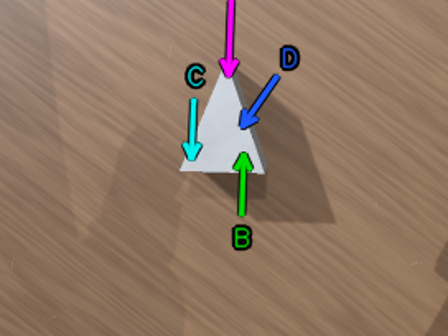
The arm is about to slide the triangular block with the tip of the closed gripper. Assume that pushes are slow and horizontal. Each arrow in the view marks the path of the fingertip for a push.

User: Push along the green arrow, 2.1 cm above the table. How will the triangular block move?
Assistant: It slides, and turns counterclockwise by about 25° (seen from above).
